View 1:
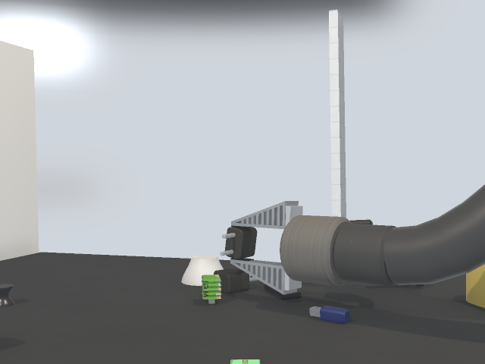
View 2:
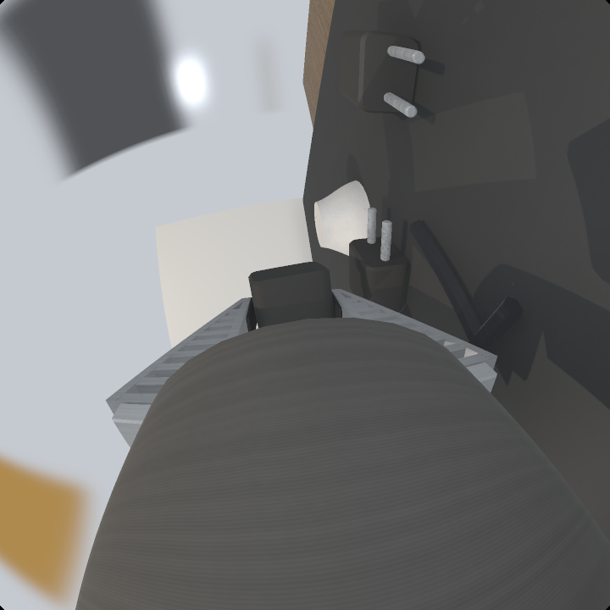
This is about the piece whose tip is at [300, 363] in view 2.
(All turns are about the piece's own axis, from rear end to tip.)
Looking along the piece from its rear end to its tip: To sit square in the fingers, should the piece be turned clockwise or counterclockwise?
clockwise
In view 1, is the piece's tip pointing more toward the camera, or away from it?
toward
